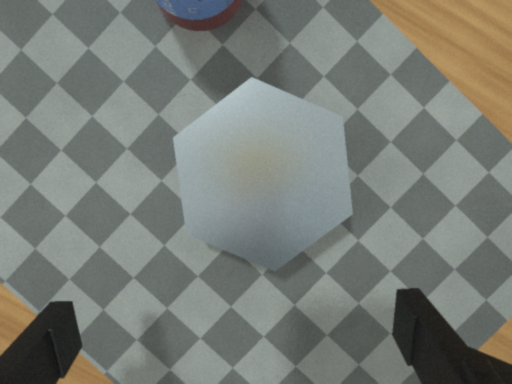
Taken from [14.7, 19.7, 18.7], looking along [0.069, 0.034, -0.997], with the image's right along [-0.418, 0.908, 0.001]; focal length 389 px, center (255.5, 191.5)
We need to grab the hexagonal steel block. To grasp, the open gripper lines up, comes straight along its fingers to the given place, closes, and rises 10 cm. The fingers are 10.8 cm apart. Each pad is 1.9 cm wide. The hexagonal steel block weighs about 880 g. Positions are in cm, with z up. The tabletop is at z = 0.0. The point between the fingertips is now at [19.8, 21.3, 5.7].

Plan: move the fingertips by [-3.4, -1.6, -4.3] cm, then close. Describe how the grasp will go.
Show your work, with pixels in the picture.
Open fingertips: [118, 202] and [361, 193]
Their height above the table: 1.5 cm
Way in: clear.
The fingers overlap it by 1.5 cm from their tips.
Width at the pads: 6.9 cm
Once gripped, the pads press on it head-on.
Weight: about 880 g
Center of mass: [262, 175]
The pads can hold that.
Answer: It's held firmly, and lifts cleanly.
